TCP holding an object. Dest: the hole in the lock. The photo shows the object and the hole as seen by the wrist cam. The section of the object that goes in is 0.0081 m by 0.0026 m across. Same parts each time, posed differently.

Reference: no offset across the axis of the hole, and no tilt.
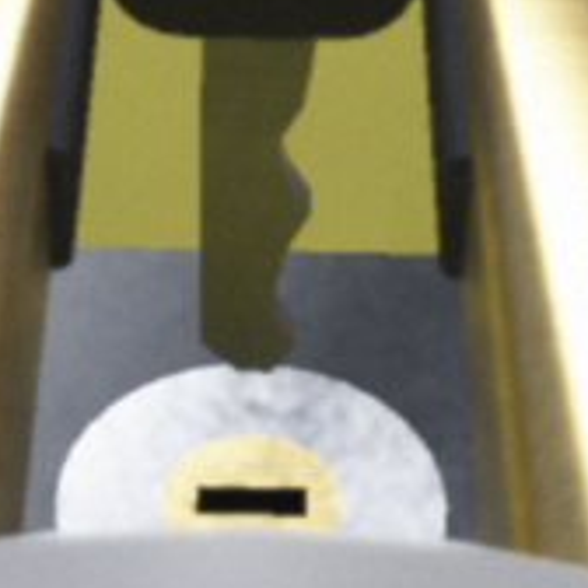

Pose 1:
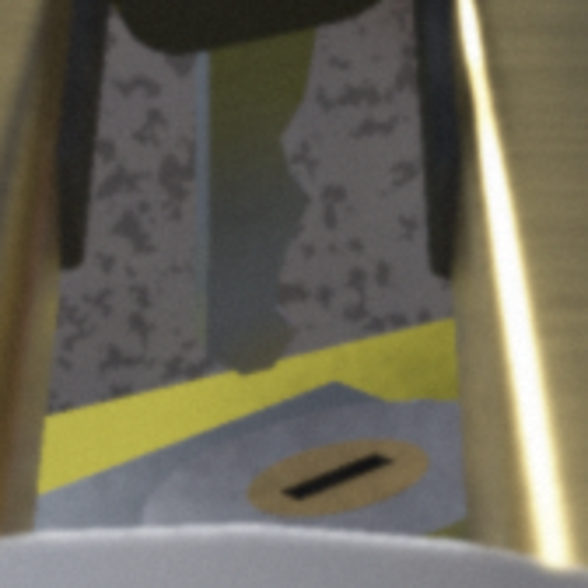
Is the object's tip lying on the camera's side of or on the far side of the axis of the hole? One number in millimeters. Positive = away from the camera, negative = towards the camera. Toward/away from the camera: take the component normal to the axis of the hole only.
-1
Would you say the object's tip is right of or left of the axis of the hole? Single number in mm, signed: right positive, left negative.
-4
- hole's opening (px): [337, 477]
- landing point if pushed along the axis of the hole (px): [280, 496]
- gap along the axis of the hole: 11 mm

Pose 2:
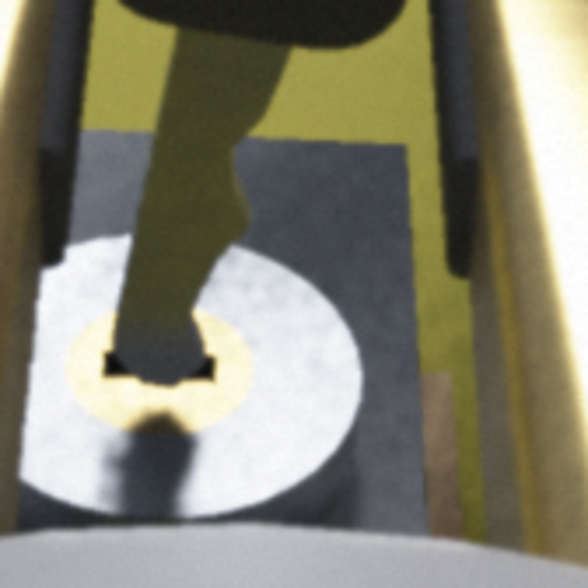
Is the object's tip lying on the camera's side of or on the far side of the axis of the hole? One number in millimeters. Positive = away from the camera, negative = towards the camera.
-3
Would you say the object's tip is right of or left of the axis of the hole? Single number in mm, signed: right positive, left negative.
0
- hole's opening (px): [159, 367]
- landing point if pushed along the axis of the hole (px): [157, 397]
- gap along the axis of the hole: 2 mm

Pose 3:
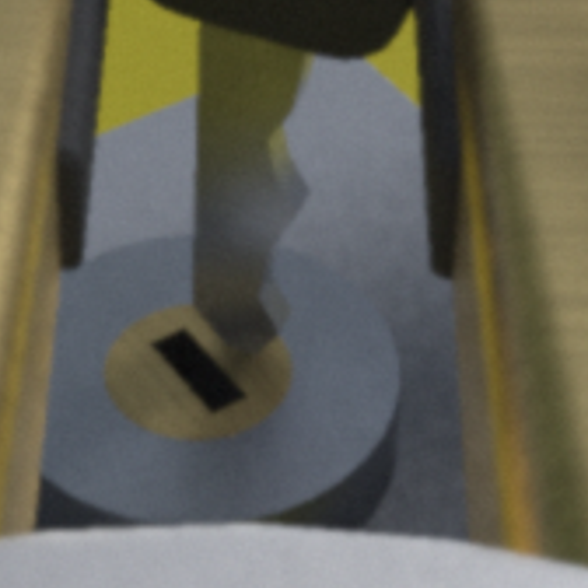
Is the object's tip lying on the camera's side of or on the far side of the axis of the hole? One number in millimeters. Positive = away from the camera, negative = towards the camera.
2
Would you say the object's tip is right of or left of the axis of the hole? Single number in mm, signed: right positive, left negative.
4
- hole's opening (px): [198, 370]
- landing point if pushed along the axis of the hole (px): [247, 347]
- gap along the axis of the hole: 1 mm

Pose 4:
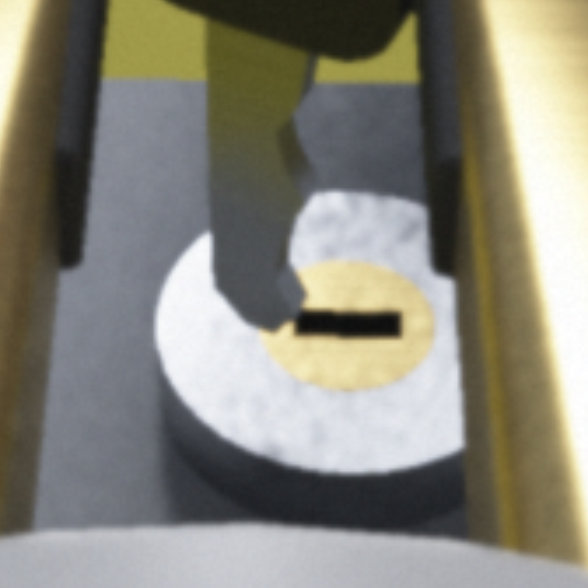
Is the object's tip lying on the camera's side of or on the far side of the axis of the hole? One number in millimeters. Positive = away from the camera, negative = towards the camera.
-6
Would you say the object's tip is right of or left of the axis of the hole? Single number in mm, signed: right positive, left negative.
-6
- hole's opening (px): [347, 324]
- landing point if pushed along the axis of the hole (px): [266, 379]
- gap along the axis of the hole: 7 mm

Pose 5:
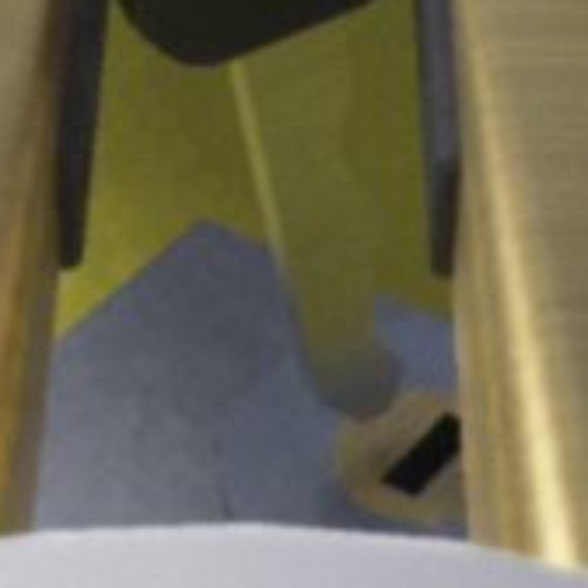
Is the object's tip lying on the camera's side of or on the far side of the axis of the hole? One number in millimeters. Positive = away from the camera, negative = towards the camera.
2
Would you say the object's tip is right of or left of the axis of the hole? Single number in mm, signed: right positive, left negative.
-4
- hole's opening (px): [430, 454]
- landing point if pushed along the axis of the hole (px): [369, 435]
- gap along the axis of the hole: 3 mm

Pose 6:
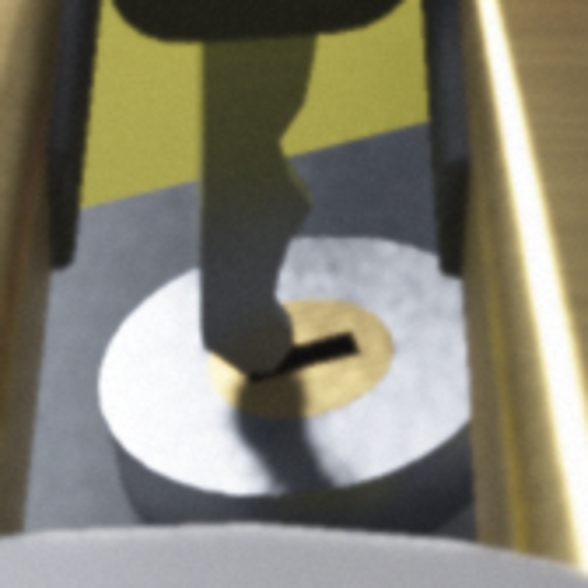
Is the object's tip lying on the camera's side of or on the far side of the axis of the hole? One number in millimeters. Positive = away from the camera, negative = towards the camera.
0
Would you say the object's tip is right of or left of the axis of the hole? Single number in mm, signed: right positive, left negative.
-4
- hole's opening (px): [300, 357]
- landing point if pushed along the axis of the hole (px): [254, 366]
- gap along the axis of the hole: 0 mm

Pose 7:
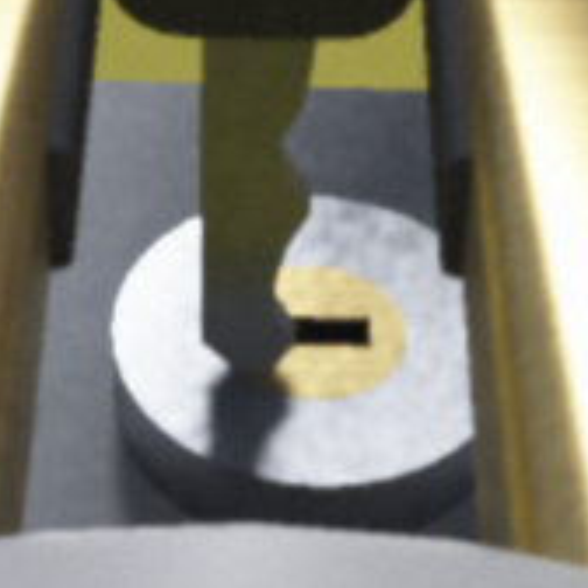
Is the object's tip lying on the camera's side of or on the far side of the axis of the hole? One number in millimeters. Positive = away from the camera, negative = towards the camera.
-4
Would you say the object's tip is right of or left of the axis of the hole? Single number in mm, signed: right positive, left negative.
-4
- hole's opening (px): [313, 331]
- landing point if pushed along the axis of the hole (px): [254, 363]
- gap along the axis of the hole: 0 mm
